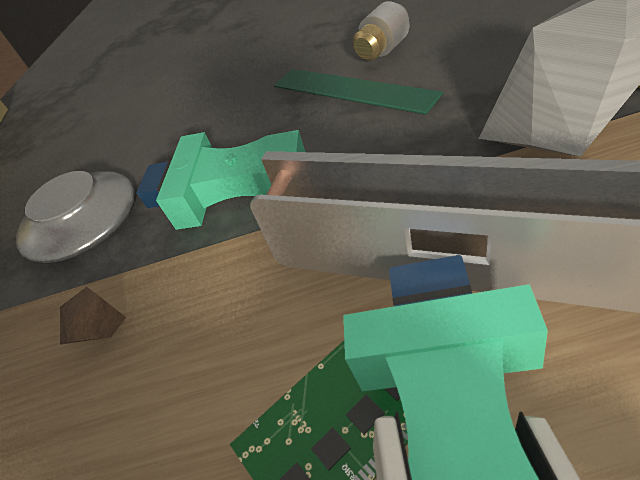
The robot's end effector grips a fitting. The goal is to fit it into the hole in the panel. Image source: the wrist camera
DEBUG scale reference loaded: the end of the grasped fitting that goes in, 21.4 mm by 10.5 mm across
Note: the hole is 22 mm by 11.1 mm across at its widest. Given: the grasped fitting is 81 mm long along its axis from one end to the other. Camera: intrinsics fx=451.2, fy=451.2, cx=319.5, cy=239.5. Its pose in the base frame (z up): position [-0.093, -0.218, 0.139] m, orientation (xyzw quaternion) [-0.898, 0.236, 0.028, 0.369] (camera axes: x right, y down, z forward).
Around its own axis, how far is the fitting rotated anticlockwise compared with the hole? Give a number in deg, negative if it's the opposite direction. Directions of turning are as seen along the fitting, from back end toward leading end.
+4
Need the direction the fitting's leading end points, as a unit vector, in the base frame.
[0.41, 0.91, -0.01]
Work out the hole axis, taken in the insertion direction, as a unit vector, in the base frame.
[0.68, 0.73, 0.00]
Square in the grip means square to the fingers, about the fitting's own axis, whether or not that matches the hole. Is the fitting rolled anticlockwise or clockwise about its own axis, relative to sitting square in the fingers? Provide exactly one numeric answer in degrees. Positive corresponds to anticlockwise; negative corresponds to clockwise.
+17
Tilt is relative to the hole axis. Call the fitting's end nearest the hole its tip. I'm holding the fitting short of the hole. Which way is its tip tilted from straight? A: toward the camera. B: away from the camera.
B
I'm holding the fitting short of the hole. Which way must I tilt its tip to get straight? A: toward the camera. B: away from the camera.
A
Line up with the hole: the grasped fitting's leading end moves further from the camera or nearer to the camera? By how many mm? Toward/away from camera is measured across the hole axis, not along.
7.7 mm nearer
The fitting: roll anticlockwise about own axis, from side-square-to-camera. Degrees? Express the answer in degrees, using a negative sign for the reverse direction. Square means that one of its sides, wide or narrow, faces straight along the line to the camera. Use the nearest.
0
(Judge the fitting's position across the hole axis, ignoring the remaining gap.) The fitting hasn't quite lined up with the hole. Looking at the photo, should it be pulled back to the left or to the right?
It should be pulled back to the right.
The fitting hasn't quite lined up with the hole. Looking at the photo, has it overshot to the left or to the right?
It has overshot to the left.
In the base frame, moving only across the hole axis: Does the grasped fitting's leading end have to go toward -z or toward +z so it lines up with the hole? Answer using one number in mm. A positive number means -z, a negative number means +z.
-6.9
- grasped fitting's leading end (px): [426, 271]
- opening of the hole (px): [446, 246]
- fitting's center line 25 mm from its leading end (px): [441, 344]
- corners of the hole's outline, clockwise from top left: [408, 230], [487, 237], [485, 262], [411, 254]
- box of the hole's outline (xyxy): [408, 230, 487, 262]
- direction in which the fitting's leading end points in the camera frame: [0.00, -0.73, 0.68]
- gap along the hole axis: 4.7 mm
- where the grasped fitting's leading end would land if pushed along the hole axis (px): [429, 259]
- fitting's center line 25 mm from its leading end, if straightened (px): [410, 344]
